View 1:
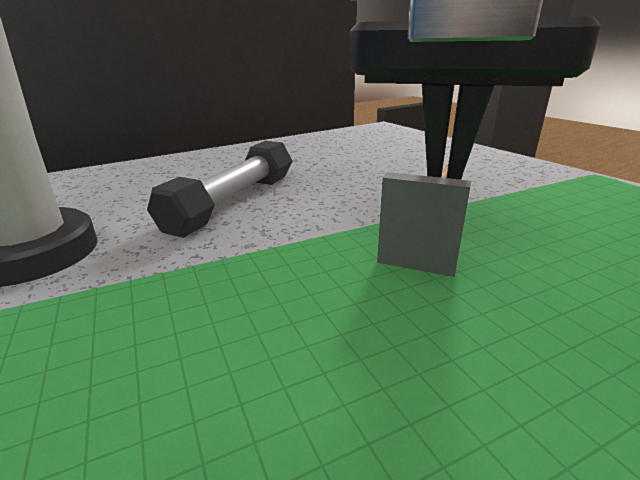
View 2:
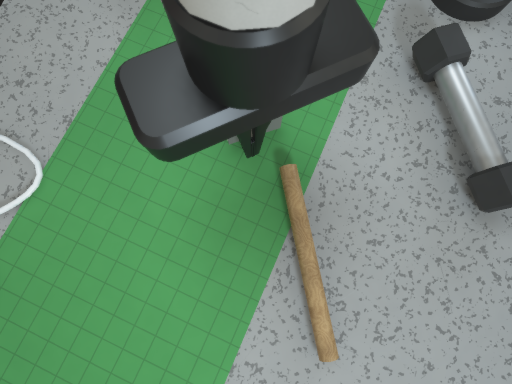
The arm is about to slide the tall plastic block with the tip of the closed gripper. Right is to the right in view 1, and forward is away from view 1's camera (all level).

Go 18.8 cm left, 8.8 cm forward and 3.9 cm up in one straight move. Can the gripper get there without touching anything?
Yes
